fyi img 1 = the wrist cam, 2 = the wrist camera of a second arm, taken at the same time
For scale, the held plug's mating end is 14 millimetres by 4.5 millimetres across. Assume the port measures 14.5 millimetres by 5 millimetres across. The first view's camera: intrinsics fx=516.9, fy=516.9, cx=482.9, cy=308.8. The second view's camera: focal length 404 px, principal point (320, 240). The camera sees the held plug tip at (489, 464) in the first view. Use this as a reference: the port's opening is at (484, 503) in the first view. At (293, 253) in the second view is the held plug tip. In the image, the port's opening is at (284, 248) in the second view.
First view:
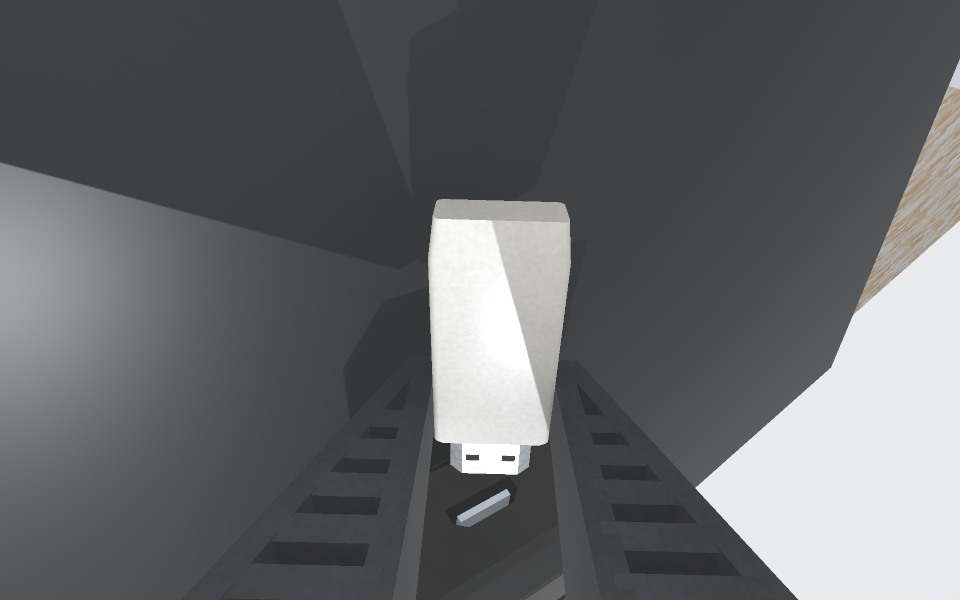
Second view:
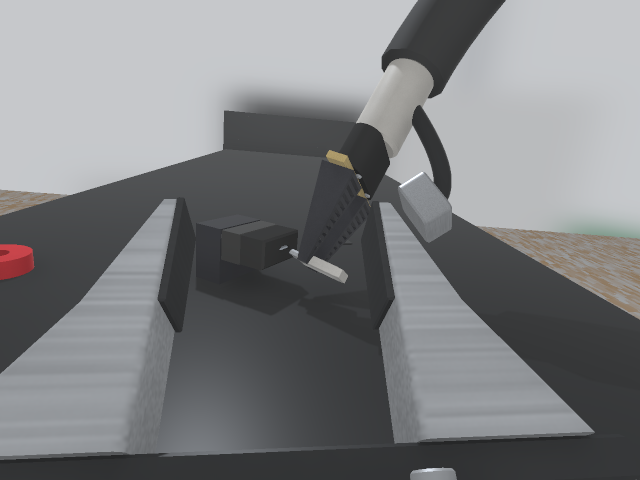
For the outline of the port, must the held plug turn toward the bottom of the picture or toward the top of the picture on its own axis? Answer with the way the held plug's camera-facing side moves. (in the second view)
down
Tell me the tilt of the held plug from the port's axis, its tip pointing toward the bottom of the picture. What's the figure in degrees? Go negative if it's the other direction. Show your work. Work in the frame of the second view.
Tip at (293, 253)
30 mm back along its center line: (323, 267)
If it were straight, that would be at (325, 261)
The difference has a component of 6.2 px toward the bottom of the picture
At about 1.27 px/mm, that's 6.2 / 1.27 = 4.9 mm
Its rear end leans asin(4.9 / 30) = 9° that way, so its tip points toward the top of the picture
So: -9
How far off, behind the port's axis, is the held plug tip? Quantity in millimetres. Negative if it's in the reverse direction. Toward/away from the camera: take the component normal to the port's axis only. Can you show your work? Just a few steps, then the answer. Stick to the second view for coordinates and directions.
The second view: tip at (293, 253), port at (284, 248)
The first view: tip at (489, 464), port at (484, 503)
Let g be the gap along the axis, d the offset away from the second view's camera, and s the offset downward in the second view
s ≈ 2.1 mm
In the second view it looks 8.0 mm out along the axis: 0.85 g + 0.52 d = 8.0
In the first view it looks -0.3 mm across the axis (right is positive): -0.93 d - 0.37 s = -0.3
Solving: g = 9.7 mm, d = -0.5 mm
So: -0.5
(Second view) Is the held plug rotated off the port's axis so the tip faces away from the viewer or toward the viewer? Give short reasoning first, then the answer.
Tip at (293, 253)
30 mm back along its center line: (323, 267)
If it were straight, that would be at (325, 261)
The difference has a component of 0.5 px away from the viewer
At about 0.55 px/mm, that's 0.5 / 0.55 = 0.9 mm
Its rear end leans asin(0.9 / 30) = 2° that way, so its tip points toward the viewer
So: toward
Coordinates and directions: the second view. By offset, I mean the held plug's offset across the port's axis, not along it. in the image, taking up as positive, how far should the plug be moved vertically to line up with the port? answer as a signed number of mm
+2.1 mm
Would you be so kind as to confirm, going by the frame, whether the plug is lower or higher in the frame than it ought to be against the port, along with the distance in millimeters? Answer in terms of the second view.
Lower, 2.1 mm
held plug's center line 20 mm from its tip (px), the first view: (493, 378)
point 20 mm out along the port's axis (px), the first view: (495, 441)
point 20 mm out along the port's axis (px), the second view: (305, 253)
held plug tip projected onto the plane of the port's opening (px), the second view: (283, 250)
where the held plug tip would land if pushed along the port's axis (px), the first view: (484, 492)
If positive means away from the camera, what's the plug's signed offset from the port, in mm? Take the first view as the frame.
+2.1 mm
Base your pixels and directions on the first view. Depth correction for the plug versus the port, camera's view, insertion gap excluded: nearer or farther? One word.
nearer
